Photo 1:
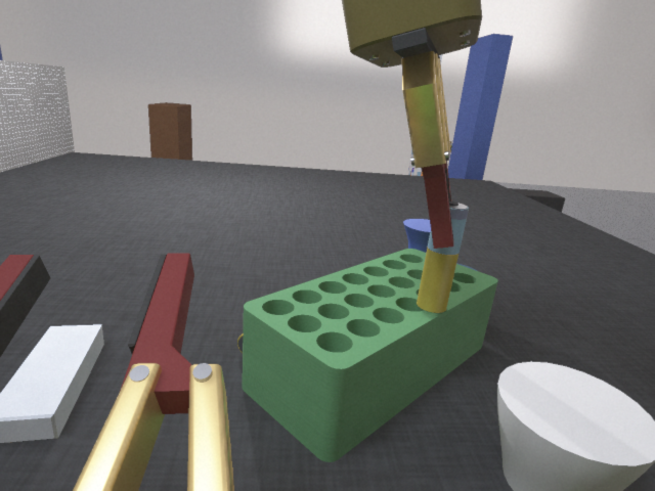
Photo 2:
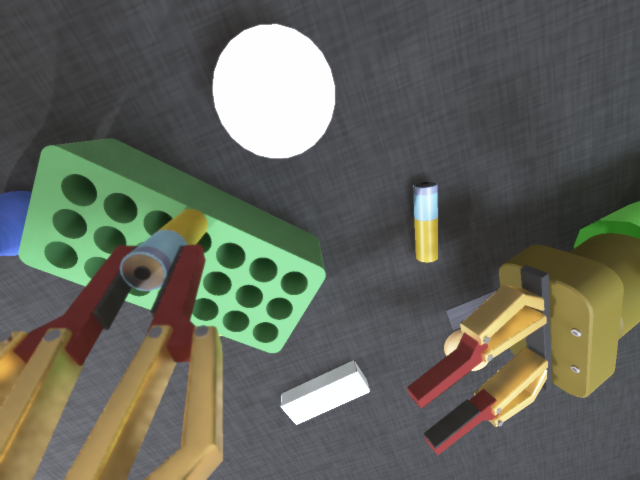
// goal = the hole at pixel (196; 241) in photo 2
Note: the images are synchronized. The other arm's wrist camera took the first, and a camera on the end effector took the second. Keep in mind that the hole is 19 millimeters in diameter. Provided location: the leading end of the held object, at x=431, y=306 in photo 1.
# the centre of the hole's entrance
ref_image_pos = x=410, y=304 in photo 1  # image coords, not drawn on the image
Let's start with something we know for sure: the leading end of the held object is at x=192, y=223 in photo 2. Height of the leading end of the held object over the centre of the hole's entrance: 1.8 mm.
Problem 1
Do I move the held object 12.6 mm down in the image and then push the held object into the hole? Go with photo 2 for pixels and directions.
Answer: Yes. It's already straight, so go ahead.
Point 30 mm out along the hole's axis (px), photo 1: x=418, y=260
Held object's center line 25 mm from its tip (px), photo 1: x=439, y=269
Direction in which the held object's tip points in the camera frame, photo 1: [-0.09, 0.93, 0.34]
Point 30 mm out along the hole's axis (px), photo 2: x=179, y=262
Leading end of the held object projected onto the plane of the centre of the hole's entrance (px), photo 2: x=193, y=222
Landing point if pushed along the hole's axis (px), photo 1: x=430, y=308
